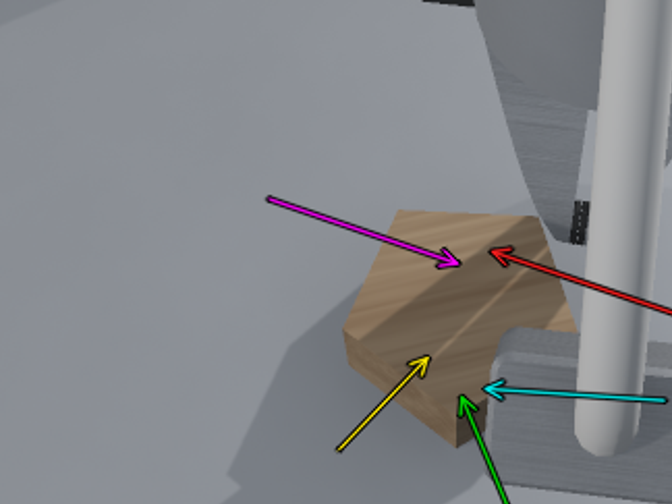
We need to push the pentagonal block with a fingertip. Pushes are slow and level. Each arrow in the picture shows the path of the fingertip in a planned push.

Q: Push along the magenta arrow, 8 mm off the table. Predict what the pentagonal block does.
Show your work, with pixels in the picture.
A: The push goes from [269, 199] to [457, 263].
In the picture, it goes mostly right.
The center of mass is at [462, 319]. Projected to the push's height, it's at [462, 326].
The push's line passes above the center of mass.
Pushing right, above the center of mass, turns it clockwise.
Answer: It slides, and turns clockwise by about 30° (seen from above).
